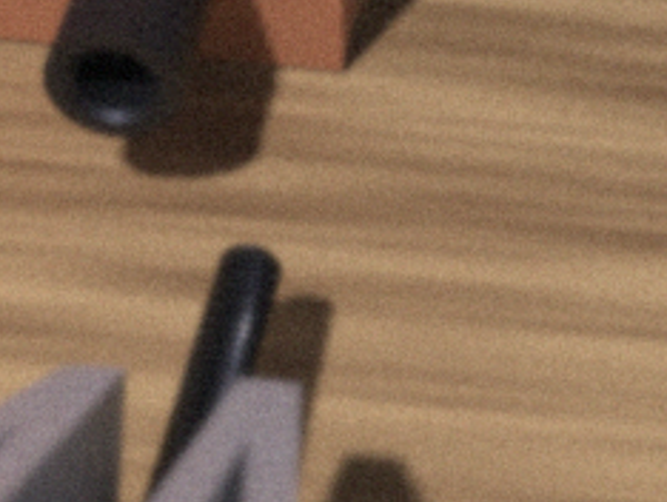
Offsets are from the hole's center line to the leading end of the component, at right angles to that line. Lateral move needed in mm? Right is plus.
-11.4 mm
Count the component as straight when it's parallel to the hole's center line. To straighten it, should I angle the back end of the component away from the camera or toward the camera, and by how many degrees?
Away from the camera, 2.9 degrees
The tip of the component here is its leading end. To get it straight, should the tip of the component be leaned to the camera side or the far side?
Lean it 2.9° to the camera side.
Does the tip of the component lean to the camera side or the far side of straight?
It leans to the far side, by 2.9°.
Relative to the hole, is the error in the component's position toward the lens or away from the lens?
Away from the lens
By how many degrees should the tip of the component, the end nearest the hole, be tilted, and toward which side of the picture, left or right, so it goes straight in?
2.3° to the left
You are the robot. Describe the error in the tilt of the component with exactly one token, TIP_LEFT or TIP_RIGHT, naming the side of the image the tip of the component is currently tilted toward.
TIP_RIGHT
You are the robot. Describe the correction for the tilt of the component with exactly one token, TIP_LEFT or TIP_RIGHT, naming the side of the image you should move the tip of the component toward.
TIP_LEFT
